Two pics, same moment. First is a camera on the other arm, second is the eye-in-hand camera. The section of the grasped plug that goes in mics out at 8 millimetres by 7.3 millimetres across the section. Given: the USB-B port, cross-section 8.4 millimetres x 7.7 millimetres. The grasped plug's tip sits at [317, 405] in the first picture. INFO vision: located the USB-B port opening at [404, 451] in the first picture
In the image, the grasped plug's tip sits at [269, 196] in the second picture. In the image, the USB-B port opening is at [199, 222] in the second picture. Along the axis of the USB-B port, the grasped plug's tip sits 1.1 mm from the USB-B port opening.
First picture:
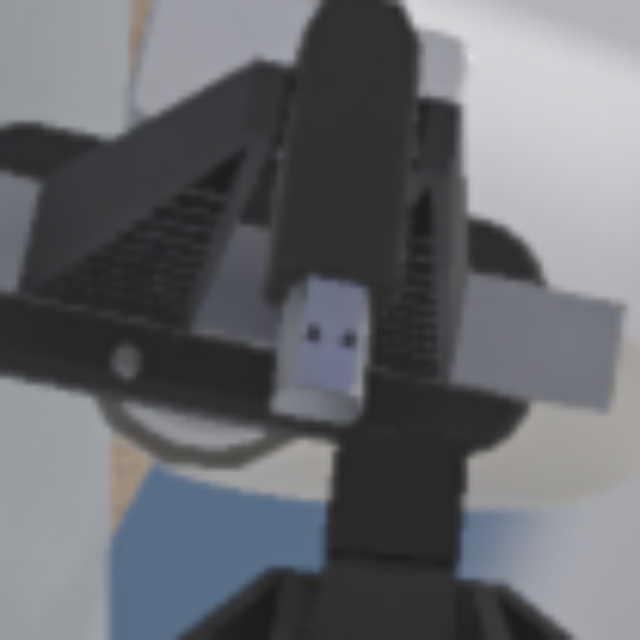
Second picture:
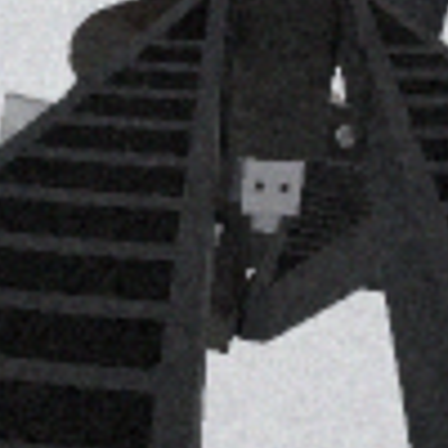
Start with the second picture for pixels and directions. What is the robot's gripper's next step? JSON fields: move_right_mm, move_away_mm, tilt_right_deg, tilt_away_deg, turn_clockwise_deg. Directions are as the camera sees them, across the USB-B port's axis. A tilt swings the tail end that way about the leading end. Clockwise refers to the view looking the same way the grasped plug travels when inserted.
{"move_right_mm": -9.8, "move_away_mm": -5.1, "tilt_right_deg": -1, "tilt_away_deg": 0, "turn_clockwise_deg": 14}
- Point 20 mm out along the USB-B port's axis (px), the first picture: [421, 276]
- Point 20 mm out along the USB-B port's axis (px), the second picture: [202, 121]
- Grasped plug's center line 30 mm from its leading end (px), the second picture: [285, 39]
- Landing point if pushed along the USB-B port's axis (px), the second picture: [269, 201]
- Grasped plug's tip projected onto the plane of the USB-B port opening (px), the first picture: [316, 415]
